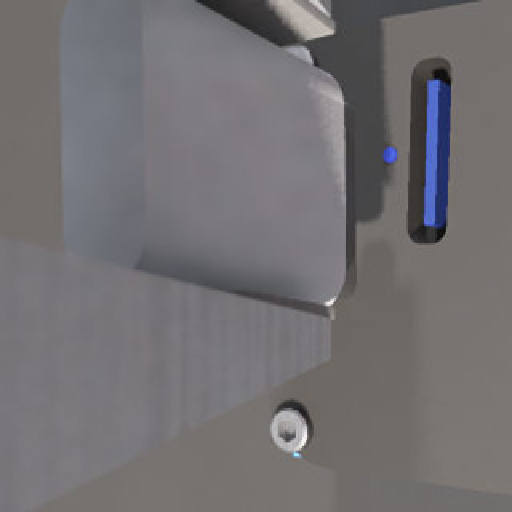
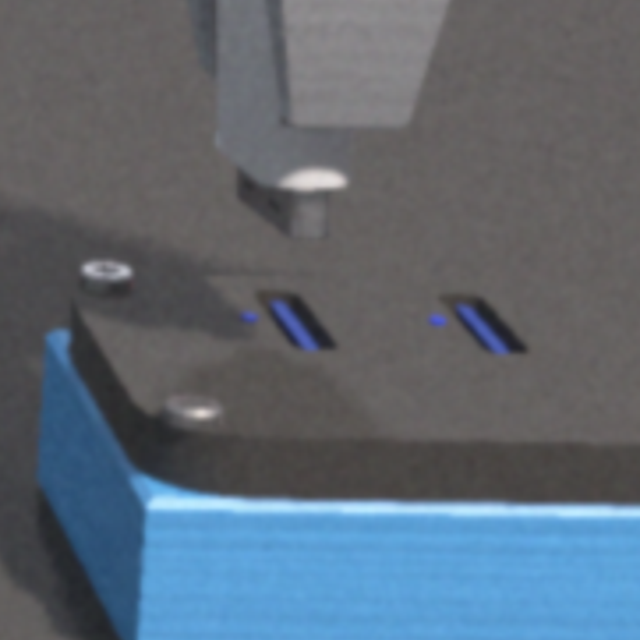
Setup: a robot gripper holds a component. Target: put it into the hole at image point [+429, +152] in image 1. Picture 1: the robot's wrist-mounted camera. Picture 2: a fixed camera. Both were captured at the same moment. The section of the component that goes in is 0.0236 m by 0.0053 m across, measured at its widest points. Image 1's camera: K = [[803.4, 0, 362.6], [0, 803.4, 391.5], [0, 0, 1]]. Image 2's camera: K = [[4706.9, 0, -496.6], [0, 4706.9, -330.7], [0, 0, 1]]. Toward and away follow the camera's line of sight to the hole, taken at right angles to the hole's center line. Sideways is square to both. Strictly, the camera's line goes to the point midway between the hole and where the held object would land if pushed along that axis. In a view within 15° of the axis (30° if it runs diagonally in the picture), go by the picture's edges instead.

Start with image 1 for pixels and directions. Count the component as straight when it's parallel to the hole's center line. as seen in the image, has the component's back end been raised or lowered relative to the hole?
it's been raised.

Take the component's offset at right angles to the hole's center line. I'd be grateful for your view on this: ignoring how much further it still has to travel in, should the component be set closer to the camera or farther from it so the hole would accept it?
closer

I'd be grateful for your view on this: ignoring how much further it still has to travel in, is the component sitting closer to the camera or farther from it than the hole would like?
farther

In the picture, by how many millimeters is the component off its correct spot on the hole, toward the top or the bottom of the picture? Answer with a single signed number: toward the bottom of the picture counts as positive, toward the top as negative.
+9.4 mm

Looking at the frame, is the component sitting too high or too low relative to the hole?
Too low

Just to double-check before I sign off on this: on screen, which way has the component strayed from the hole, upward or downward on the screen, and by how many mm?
Downward, 9.4 mm

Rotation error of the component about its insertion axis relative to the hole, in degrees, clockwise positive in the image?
-4

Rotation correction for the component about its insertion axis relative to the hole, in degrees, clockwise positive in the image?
+4

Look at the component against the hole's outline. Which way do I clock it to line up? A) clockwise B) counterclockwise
A

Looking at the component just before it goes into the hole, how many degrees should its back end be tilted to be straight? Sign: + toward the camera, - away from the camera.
+3°
